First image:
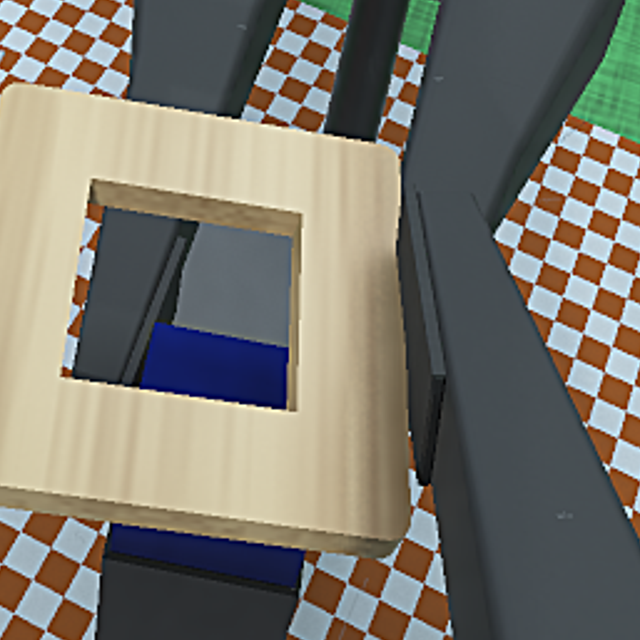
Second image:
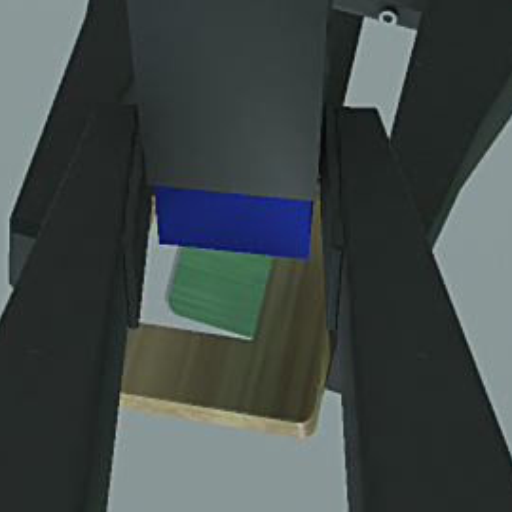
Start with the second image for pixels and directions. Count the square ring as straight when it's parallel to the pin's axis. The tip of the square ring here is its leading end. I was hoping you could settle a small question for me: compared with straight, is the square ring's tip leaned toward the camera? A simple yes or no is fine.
No

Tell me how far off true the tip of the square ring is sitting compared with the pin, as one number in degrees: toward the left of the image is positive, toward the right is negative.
6°

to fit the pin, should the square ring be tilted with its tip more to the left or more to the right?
right

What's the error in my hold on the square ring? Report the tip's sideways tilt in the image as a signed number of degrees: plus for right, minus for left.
-6°

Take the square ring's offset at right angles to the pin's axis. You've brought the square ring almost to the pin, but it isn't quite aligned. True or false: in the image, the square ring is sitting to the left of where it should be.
True

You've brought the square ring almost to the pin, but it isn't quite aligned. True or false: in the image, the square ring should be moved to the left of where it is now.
False

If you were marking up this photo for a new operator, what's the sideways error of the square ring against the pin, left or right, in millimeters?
Left, 7.4 mm
